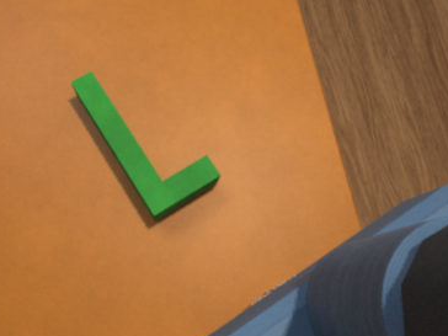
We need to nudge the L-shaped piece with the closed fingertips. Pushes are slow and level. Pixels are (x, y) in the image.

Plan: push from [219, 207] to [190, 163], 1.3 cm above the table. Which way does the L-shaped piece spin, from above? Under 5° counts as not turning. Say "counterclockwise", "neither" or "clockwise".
counterclockwise
